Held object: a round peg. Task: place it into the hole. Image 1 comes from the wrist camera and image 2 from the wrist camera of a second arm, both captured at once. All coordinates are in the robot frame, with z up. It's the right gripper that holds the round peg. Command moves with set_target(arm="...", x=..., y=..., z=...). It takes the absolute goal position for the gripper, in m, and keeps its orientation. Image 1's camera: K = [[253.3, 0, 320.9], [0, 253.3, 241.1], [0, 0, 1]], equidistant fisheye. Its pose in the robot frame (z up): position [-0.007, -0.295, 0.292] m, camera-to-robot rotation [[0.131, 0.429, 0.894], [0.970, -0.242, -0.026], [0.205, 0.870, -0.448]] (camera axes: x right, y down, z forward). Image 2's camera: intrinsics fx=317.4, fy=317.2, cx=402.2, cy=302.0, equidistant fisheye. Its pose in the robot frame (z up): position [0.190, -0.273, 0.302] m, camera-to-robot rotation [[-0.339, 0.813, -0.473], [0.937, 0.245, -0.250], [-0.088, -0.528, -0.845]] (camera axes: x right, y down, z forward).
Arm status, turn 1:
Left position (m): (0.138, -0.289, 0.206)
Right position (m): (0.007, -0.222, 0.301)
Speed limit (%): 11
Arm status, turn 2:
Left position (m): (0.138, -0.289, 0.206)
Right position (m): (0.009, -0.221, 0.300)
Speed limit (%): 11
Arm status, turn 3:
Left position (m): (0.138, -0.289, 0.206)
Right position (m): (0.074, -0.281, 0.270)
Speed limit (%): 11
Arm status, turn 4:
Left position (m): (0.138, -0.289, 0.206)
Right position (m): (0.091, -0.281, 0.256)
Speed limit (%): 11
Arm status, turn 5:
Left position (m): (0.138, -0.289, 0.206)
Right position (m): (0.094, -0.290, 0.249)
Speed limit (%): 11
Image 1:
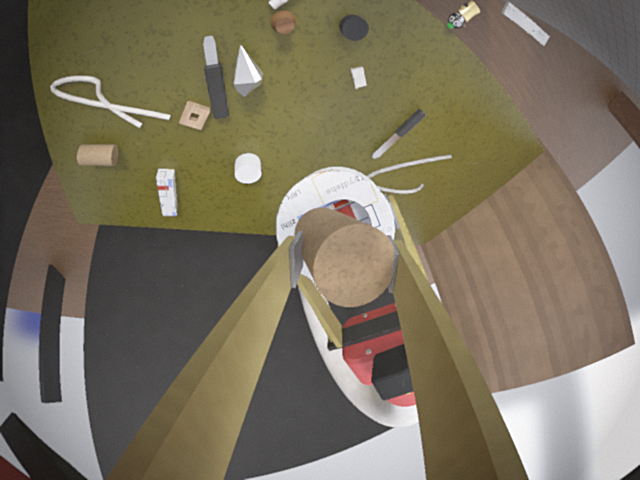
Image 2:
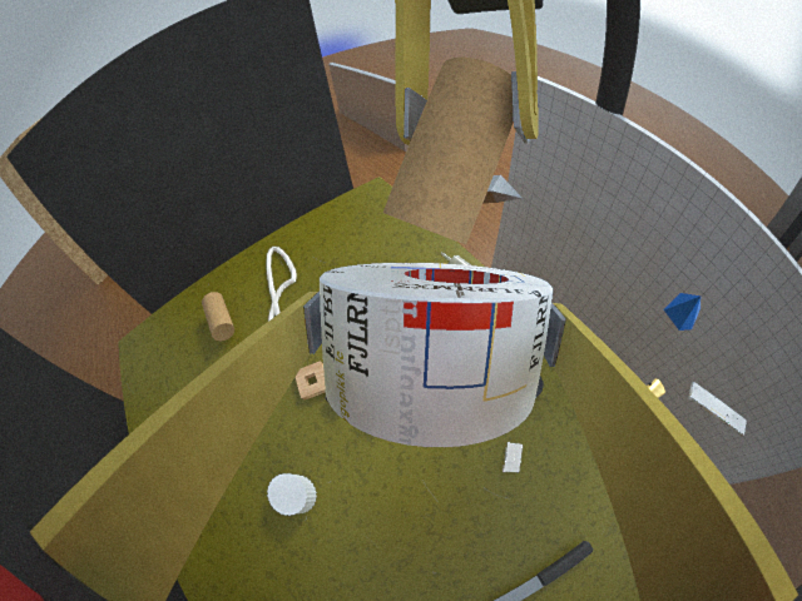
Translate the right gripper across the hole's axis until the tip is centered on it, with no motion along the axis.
set_target(arm="right", x=0.095, y=-0.278, z=0.252)

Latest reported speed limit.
11%

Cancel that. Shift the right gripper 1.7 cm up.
set_target(arm="right", x=0.094, y=-0.290, z=0.266)
